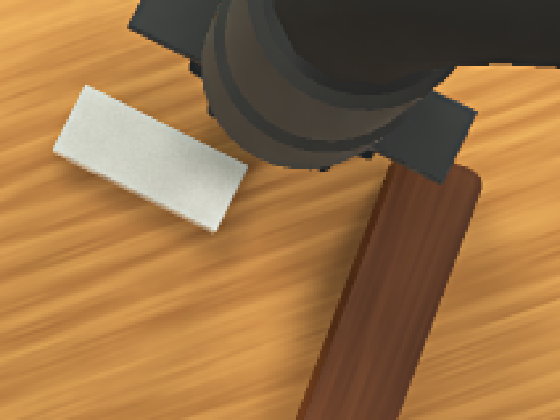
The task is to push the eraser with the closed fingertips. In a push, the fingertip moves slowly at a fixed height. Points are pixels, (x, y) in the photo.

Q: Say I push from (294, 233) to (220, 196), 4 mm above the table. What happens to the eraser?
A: It slides along with almost no turn.

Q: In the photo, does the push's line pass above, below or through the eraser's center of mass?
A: Through it

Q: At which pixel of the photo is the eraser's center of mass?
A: (149, 159)

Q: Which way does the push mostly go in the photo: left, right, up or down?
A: left
